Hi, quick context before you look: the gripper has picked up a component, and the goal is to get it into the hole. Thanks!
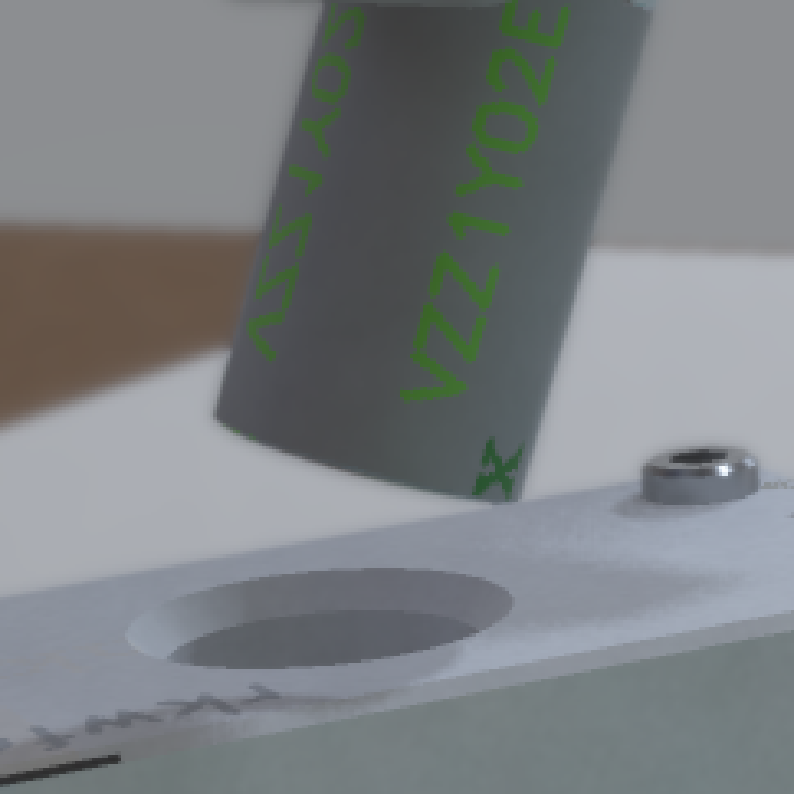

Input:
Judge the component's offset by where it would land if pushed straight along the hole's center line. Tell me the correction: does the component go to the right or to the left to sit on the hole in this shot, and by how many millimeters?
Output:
To the left, 3 millimeters
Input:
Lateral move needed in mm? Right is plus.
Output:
-3 mm
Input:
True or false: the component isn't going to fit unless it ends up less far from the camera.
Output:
False
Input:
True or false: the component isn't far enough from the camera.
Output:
True
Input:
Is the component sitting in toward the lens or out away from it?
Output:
in
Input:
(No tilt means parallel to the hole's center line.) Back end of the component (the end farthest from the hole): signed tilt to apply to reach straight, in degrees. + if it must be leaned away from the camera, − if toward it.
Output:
-7°
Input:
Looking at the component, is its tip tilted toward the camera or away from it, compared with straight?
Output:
toward
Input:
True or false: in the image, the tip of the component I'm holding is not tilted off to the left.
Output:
False
